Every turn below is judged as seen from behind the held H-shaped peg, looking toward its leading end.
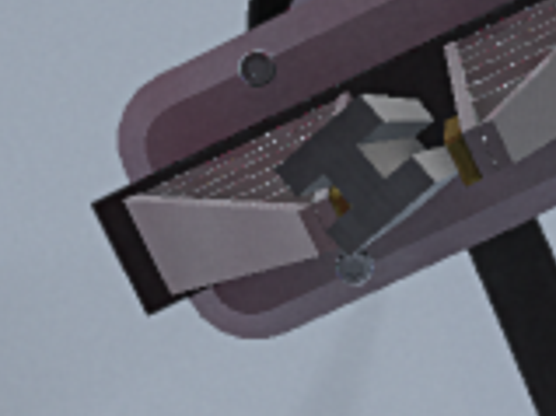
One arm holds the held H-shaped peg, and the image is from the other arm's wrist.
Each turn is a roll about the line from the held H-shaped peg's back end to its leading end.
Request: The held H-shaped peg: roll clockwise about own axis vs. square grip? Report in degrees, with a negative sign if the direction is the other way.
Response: 15

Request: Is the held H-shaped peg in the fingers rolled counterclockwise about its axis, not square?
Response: No
